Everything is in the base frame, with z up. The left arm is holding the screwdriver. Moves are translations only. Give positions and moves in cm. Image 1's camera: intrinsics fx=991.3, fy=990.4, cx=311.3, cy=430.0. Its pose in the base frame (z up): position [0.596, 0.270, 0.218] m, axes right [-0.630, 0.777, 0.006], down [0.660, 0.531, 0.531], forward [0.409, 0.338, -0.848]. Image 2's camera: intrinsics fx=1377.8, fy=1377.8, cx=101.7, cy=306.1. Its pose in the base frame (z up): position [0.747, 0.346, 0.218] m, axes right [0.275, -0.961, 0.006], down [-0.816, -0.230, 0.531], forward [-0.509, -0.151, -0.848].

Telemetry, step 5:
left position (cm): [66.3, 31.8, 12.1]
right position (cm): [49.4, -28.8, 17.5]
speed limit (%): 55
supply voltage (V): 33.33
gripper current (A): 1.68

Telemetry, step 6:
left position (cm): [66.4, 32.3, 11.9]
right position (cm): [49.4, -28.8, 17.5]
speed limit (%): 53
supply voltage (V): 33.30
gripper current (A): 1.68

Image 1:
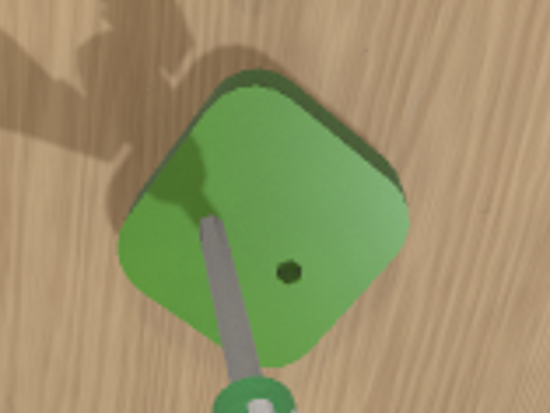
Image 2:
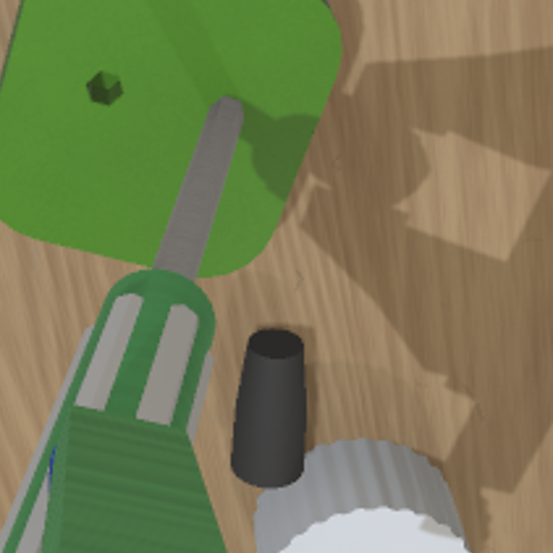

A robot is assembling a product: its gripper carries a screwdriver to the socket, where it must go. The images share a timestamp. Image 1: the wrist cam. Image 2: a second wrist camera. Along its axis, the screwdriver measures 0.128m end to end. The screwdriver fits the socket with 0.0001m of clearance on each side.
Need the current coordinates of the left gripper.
[66.4, 32.3, 11.9]
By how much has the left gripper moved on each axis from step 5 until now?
[0.1, 0.5, -0.2]
